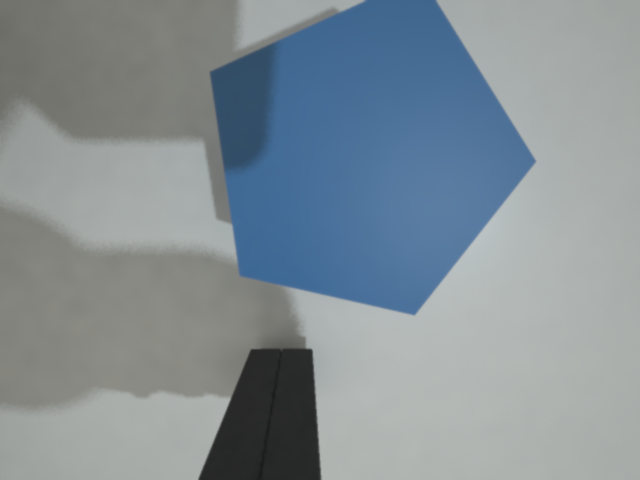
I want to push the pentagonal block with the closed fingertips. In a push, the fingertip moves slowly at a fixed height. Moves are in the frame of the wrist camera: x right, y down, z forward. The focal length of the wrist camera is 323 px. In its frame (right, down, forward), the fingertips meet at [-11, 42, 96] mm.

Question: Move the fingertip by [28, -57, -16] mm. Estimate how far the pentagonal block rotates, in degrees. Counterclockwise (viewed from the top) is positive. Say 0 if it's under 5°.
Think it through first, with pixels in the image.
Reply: The push goes from [282, 381] to [389, 181].
In the image, it goes mostly up.
The center of mass is at [354, 167]. Projected to the push's height, it's at [350, 165].
The push's line passes right of the center of mass.
Pushing up, right of the center of mass, turns it counterclockwise.
Answer: 19

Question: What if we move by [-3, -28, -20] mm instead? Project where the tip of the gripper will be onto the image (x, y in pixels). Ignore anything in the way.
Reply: [259, 302]
